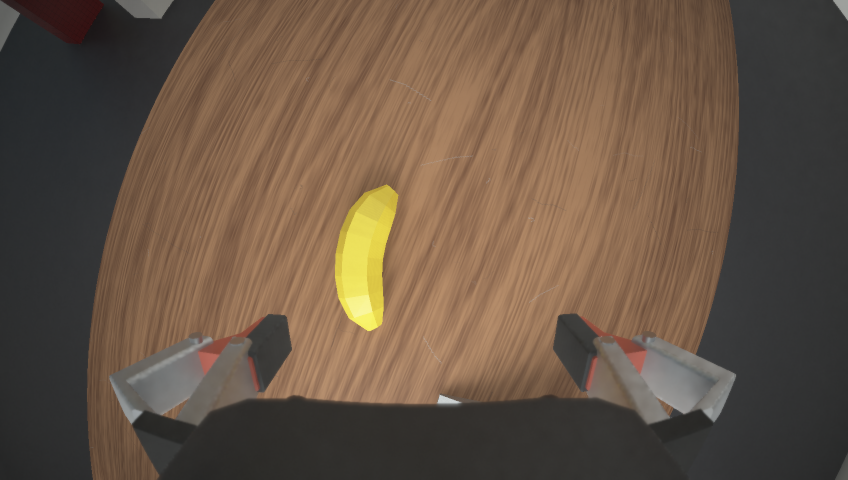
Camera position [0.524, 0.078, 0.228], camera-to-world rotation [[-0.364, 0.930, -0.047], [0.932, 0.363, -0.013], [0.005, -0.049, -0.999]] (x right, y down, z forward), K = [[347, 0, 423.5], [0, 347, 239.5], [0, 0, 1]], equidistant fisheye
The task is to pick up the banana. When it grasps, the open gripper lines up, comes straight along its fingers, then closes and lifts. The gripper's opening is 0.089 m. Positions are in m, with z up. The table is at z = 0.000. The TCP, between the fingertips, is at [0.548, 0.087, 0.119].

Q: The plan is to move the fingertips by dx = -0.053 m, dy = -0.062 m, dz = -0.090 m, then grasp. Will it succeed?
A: No

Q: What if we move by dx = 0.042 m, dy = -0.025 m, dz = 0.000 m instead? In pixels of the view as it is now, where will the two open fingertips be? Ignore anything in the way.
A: [206, 398] and [439, 420]

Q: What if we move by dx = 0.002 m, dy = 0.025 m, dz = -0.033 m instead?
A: [369, 345] and [572, 338]

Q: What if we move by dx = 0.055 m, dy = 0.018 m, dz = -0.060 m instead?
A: [333, 411] and [500, 412]

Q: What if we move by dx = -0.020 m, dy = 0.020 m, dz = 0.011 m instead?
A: [359, 307] and [638, 298]

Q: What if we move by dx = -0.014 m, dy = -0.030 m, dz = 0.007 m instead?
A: [220, 260] and [495, 262]

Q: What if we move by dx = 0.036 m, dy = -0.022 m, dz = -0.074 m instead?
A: [284, 345] and [442, 350]

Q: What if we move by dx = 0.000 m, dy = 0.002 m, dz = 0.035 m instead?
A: [248, 365] and [612, 362]

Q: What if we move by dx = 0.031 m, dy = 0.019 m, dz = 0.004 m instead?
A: [312, 434] and [567, 428]
